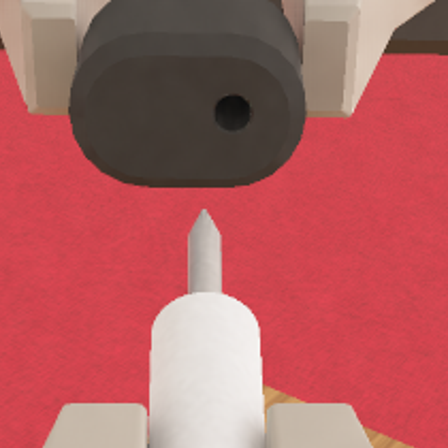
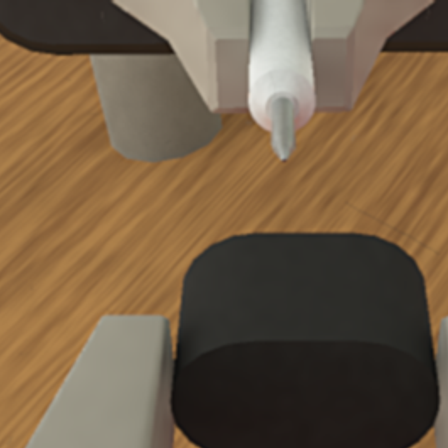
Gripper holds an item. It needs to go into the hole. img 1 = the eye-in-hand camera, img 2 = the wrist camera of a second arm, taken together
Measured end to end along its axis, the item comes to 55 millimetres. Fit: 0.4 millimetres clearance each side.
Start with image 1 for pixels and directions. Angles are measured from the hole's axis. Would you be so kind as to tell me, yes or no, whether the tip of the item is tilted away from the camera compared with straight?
No
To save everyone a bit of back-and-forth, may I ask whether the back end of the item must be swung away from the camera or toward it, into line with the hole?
Toward
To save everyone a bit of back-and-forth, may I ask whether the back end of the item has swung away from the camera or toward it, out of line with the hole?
Away
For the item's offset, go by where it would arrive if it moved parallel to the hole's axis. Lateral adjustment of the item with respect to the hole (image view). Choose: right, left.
Right
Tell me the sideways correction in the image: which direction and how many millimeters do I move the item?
Right, 2.5 mm
